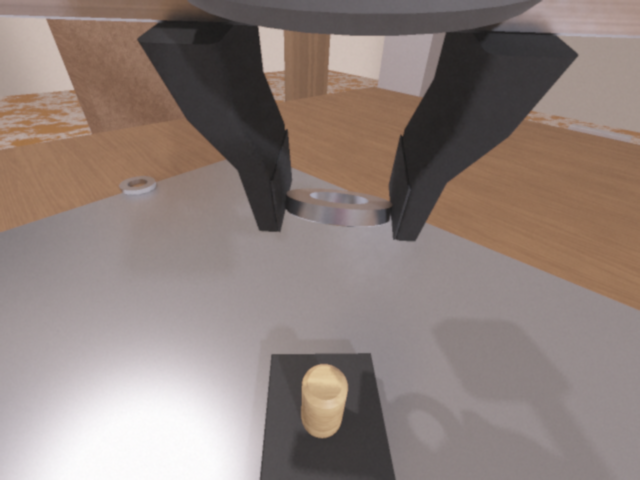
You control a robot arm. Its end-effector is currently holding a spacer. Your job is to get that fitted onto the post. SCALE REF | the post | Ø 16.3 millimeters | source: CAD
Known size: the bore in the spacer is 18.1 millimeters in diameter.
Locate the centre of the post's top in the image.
[325, 382]

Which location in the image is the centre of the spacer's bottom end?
[337, 212]

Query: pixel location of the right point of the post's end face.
[342, 384]

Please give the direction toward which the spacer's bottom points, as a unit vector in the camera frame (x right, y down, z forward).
[-0.10, 0.95, 0.31]

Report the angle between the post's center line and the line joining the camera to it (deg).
28.1 degrees

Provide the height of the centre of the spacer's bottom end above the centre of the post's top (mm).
55 mm

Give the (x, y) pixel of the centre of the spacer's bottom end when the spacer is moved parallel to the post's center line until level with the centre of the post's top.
[326, 324]

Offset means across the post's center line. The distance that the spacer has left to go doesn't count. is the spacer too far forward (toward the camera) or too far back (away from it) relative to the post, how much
too far back, 25 mm

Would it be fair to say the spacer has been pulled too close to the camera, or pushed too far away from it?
pushed

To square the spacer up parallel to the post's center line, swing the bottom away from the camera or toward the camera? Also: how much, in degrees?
Away, 19.1 degrees

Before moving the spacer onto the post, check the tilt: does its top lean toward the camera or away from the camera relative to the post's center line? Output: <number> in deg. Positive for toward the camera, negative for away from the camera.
-19.1
